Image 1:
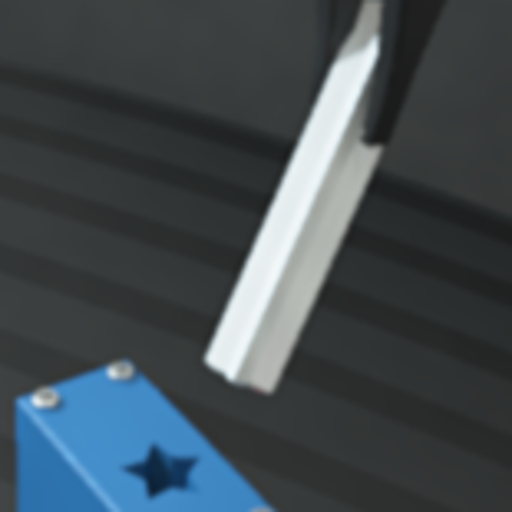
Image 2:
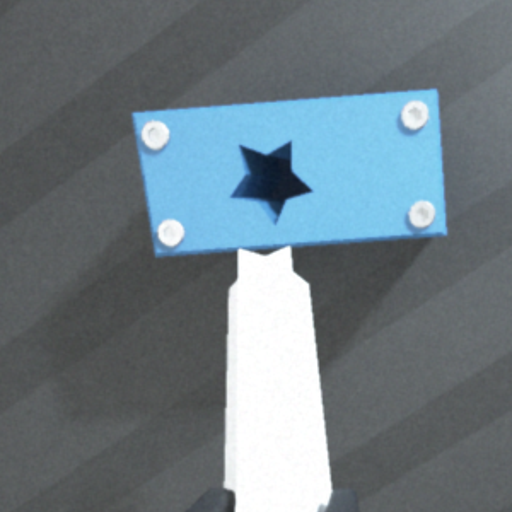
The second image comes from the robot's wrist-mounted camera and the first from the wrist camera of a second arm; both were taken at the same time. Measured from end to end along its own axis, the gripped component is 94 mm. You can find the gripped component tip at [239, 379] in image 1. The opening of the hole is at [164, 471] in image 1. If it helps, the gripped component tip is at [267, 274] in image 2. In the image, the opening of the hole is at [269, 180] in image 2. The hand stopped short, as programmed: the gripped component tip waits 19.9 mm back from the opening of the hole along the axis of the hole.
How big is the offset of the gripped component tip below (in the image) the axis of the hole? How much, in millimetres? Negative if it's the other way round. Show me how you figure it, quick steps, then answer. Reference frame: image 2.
Tip at [267, 274], hole at [269, 180]
Gap along the axis ≈ 19.9 mm
Pushed straight in, it lands at [284, 265]
Its miss has a component of 85.7 px down in the image
Scale that way ≈ 4.23 px/mm
Offset = 85.7 / 4.23 = 20.3 mm
Final answer: 20.3
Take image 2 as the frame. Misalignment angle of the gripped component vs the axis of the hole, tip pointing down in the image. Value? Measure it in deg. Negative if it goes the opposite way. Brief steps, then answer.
Tip at [267, 274]
50 mm back along its center line: [274, 437]
If it were straight, that would be at [197, 307]
The difference has a component of 140.5 px down in the image
At about 5.98 px/mm, that's 140.5 / 5.98 = 23.5 mm
Its tail end leans asin(23.5 / 50) = 28° that way, so its tip points up in the image
Final answer: -28
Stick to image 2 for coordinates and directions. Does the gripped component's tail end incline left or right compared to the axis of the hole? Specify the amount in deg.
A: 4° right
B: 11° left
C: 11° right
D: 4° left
C
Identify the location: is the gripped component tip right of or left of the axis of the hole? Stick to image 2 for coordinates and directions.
Right
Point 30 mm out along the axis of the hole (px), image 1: [174, 374]
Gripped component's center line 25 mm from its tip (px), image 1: [282, 283]
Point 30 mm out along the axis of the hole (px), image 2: [237, 177]
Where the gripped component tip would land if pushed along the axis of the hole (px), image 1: [229, 441]
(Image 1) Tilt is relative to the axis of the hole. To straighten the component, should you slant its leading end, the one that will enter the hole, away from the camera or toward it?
away
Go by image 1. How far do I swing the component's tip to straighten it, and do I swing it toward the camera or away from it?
26°, away from the camera
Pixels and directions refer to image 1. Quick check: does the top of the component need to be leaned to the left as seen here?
Yes.
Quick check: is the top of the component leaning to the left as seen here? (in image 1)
No.
